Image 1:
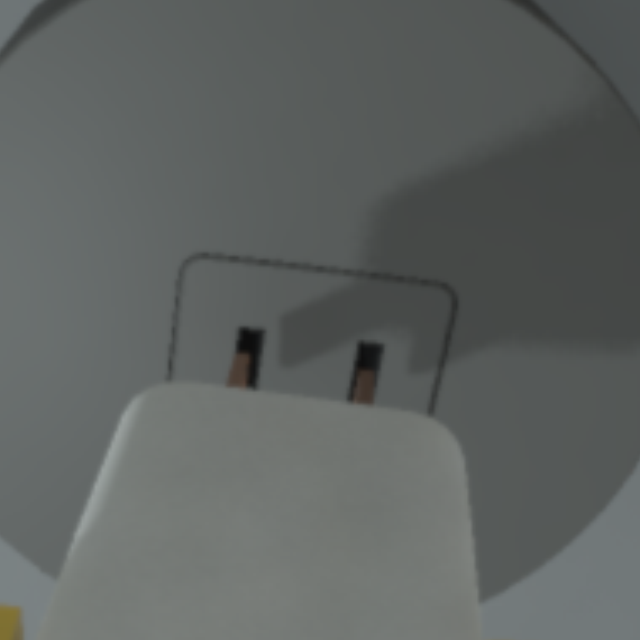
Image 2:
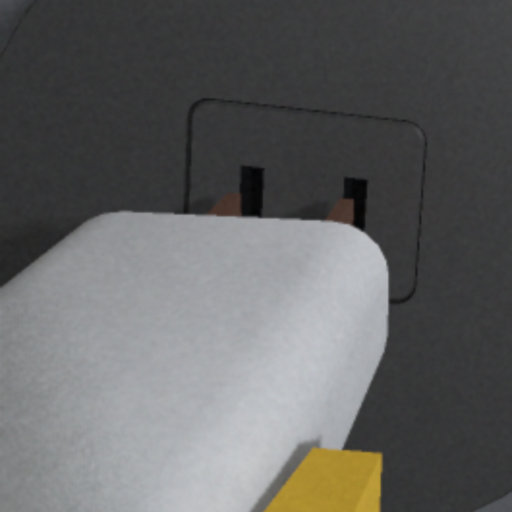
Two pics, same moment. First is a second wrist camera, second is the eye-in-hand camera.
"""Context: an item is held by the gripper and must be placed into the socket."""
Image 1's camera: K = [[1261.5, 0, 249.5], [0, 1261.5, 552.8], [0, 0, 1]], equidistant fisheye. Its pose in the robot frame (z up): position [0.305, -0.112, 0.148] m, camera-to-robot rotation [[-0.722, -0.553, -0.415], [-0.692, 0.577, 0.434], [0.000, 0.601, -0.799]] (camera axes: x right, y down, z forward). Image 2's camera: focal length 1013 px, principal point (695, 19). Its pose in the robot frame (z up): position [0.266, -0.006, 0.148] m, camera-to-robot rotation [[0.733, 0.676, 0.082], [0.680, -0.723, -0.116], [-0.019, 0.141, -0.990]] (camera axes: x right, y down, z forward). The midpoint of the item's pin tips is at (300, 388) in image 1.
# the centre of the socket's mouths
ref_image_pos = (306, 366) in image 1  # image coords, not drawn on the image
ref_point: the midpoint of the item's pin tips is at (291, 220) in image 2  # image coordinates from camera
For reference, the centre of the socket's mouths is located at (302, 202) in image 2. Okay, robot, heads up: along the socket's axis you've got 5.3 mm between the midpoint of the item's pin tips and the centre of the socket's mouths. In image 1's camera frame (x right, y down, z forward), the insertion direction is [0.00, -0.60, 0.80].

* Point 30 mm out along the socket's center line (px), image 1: (319, 532)
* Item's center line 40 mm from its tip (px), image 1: (269, 617)
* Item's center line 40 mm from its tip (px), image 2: (132, 422)
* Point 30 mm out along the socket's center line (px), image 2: (172, 306)
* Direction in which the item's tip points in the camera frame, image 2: [-0.08, -0.20, 0.98]
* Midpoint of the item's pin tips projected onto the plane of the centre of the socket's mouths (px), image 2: (309, 205)
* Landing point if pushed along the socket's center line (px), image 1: (299, 363)
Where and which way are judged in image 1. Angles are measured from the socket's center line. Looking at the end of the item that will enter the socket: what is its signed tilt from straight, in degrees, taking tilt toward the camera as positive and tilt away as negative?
-4°
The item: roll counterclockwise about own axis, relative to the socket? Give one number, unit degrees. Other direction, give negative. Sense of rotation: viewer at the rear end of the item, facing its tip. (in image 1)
2
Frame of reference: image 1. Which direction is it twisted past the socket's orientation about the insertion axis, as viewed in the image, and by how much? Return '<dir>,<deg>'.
counterclockwise,2
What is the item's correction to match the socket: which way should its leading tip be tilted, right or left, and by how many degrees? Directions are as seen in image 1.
Left, 5 degrees
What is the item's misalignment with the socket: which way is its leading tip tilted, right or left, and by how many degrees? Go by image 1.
Right, 5 degrees
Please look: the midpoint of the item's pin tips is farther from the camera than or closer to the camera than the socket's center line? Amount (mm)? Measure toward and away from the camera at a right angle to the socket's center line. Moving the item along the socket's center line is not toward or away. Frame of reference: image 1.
0 mm
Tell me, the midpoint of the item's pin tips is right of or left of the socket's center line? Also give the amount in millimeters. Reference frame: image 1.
Left, 1 mm
